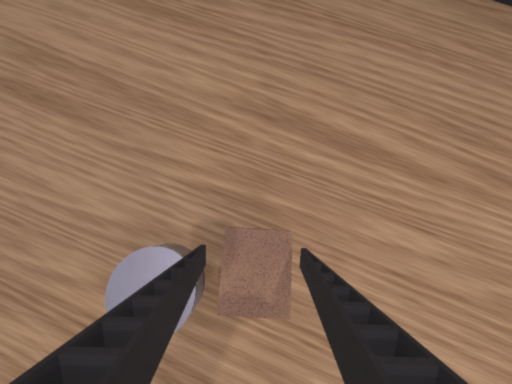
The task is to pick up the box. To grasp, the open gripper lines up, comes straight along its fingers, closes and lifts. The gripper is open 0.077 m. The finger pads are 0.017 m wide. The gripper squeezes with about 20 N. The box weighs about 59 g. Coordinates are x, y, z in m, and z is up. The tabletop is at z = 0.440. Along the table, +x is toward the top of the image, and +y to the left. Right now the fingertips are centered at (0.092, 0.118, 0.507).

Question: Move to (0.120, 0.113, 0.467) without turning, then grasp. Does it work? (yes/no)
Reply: yes
